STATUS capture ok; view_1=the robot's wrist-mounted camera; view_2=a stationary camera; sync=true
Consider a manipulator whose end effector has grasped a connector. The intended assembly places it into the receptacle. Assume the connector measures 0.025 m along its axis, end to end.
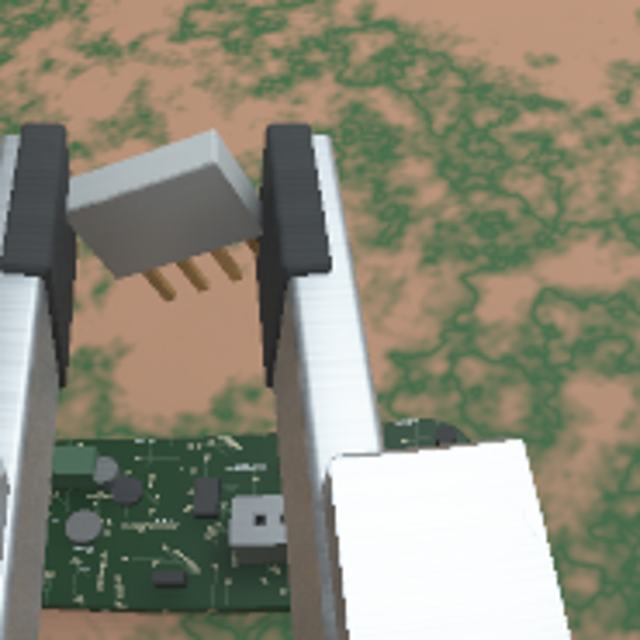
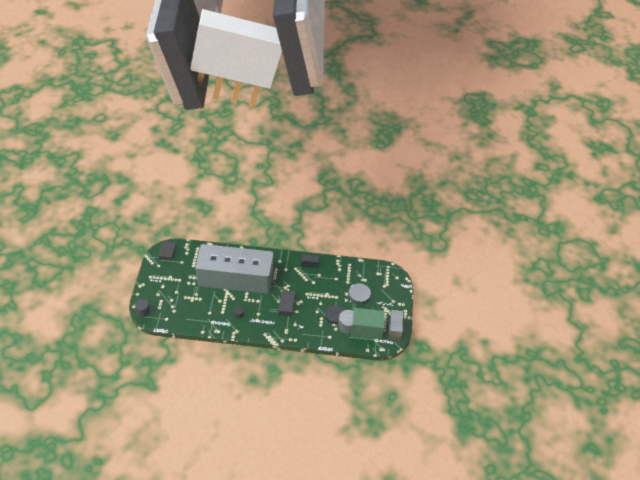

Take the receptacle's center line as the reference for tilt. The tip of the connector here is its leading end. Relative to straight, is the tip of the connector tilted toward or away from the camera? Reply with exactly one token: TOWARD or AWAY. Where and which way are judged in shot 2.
AWAY

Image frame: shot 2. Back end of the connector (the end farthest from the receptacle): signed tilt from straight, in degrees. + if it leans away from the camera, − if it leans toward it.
-3°

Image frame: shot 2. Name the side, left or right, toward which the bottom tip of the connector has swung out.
left

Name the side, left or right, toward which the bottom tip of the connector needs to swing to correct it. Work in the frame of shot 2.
right

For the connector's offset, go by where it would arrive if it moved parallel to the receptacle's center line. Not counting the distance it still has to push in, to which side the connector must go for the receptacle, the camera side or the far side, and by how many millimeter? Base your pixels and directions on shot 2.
To the far side, 3.6 mm.

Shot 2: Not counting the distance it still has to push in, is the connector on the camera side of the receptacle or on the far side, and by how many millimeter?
On the camera side, 3.6 mm.

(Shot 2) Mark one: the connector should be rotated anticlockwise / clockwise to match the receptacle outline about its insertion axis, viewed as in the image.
clockwise
